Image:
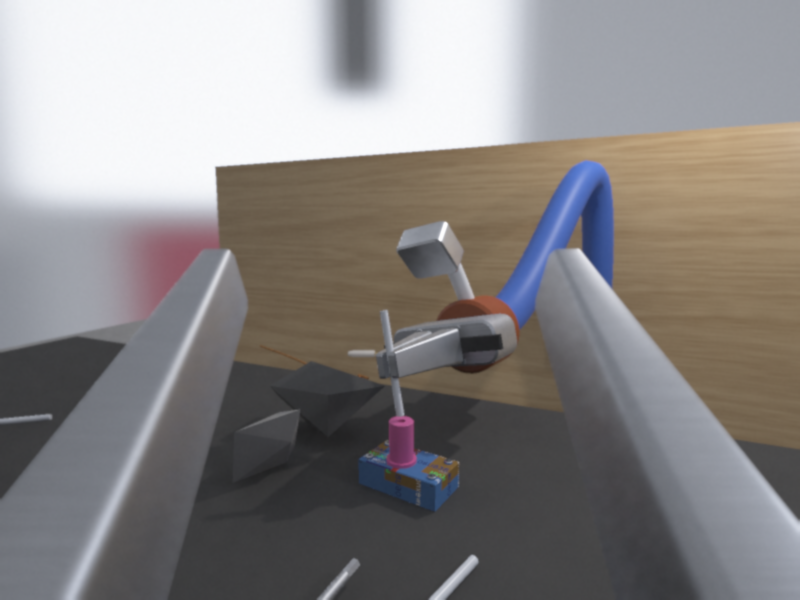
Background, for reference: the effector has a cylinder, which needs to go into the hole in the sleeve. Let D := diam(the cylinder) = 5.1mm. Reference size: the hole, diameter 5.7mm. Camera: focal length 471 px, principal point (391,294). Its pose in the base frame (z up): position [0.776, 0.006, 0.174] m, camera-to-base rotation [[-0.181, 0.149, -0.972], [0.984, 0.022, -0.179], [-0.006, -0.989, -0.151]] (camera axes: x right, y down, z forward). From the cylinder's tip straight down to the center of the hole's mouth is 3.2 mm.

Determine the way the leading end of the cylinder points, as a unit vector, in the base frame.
[0.13, 0.18, -0.98]
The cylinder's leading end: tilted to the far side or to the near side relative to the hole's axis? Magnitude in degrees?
near side, 9°
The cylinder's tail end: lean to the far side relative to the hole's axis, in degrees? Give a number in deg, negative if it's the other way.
9
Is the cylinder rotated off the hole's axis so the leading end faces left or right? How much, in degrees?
right, 9°
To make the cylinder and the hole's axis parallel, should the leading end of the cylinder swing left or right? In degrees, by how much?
left, 9°
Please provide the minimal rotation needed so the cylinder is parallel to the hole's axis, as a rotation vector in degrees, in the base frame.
[-10, 7, 0]
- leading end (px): (400,416)
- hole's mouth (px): (401,420)
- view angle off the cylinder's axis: 76°
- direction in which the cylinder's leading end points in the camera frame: [0.16, 0.99, -0.01]
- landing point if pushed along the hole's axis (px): (400,420)
